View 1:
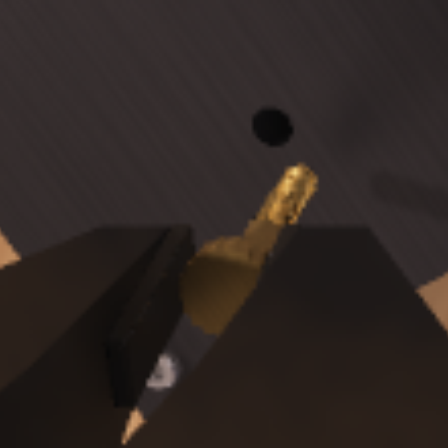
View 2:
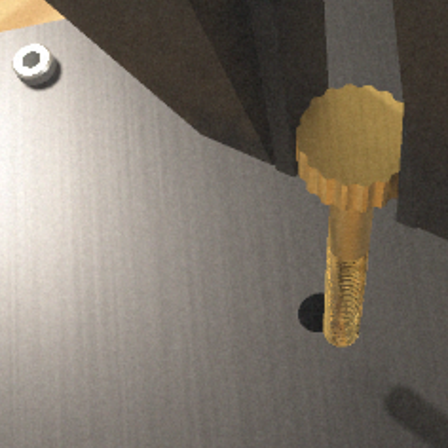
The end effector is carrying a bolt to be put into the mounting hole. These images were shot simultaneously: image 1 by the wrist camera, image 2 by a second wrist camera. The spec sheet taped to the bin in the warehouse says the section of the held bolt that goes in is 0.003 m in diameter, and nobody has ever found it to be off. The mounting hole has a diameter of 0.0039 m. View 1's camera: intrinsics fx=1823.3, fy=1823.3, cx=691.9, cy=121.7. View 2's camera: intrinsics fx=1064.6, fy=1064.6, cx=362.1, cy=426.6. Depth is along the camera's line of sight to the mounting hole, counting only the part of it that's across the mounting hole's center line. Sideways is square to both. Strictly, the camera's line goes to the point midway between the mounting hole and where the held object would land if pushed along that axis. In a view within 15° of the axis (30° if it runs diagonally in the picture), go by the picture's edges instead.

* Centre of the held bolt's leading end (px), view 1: x=300, y=180
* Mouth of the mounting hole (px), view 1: x=272, y=127
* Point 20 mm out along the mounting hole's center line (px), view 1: x=178, y=217
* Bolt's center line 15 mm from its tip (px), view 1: x=262, y=239
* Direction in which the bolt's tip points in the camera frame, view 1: [0.00, -0.28, 0.96]
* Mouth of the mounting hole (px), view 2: x=319, y=312
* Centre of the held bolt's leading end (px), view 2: x=341, y=331
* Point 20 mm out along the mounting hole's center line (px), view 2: x=269, y=189
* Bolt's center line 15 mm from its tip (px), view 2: x=349, y=237
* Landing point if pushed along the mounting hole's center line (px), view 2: x=350, y=356
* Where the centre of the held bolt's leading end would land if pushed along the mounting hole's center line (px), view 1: x=321, y=158
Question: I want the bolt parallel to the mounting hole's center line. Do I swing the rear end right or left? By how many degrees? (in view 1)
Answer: 3° left
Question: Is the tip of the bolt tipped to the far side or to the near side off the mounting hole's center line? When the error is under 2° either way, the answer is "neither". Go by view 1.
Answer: Far side
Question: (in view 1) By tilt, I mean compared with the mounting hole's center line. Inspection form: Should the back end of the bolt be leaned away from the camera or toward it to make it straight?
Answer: The back end should be leaned 11° away from the camera.
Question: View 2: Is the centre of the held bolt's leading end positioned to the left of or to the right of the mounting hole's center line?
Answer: Right
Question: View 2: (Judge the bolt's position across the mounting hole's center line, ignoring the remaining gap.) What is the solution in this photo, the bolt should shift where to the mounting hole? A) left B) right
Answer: A
